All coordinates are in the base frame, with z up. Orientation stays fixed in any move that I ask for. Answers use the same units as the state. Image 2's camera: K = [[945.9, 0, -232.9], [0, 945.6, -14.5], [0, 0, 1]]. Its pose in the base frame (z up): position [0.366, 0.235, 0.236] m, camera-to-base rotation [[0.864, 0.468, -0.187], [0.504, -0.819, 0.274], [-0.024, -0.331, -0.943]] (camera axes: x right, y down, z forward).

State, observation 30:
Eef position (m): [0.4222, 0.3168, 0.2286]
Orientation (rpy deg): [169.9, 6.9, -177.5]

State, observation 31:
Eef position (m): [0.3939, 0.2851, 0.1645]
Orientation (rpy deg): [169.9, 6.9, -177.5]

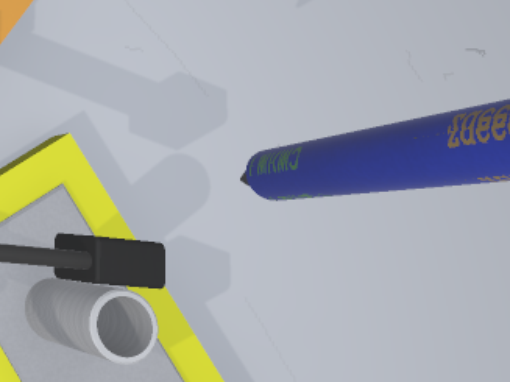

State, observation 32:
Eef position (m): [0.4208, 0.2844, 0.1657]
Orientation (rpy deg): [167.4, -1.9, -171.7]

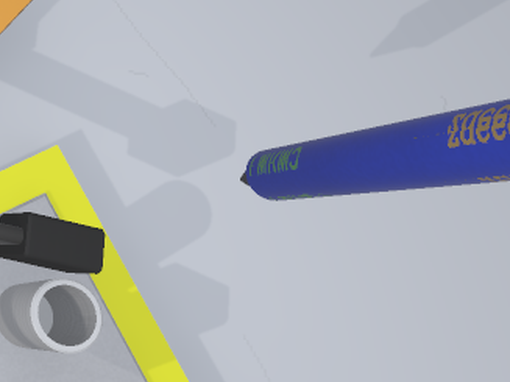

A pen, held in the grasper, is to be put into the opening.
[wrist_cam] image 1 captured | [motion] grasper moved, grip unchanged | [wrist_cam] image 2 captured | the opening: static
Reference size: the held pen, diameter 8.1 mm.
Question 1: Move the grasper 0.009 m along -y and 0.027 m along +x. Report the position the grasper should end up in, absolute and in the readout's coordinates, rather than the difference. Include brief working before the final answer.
Now at [0.4208, 0.2844, 0.1657]
Move by [0.0270, -0.0090, 0.0000]
x: 0.4208 + 0.0270 = 0.4478
y: 0.2844 - 0.0090 = 0.2754
z: 0.1657 + 0.0000 = 0.1657
=> [0.4478, 0.2754, 0.1657]
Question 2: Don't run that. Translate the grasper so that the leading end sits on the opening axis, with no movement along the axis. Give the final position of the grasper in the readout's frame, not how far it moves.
[0.4094, 0.2522, 0.1657]
